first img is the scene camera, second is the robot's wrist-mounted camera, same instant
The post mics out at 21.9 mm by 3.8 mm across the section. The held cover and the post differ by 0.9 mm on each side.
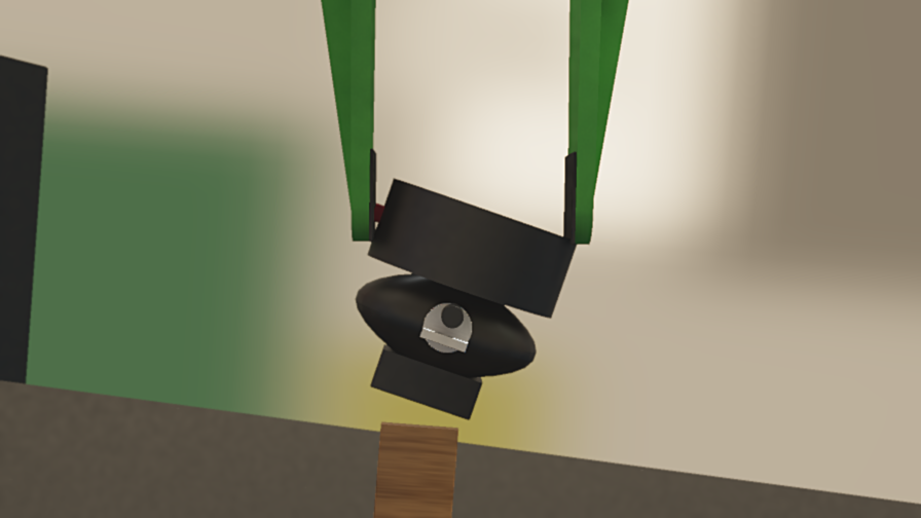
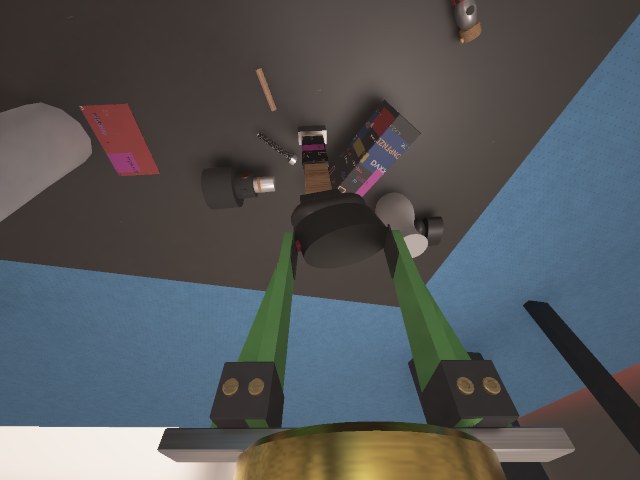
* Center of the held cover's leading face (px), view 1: [419, 400]
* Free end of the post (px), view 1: [419, 425]
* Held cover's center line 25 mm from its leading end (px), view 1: [448, 318]
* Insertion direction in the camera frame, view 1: [-0.08, 1.00, 0.03]
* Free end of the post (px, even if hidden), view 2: [319, 200]
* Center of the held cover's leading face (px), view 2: [319, 198]
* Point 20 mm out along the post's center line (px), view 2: [321, 214]
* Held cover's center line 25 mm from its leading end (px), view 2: [330, 216]
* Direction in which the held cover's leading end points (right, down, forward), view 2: [-0.31, -0.62, 0.72]
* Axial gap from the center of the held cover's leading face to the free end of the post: 6 mm
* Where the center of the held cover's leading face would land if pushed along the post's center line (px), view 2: [318, 194]
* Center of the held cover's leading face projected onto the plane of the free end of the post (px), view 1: [418, 422]
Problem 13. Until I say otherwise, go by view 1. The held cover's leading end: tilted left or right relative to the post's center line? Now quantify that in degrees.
14° left
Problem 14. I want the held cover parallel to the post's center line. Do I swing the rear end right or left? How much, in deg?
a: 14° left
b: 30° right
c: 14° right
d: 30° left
a
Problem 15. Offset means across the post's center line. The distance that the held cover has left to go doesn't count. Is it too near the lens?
No
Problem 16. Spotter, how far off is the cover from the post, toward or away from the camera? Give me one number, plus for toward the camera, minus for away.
-5 mm
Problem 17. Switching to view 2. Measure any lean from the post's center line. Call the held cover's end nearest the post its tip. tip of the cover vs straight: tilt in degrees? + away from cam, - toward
-2°
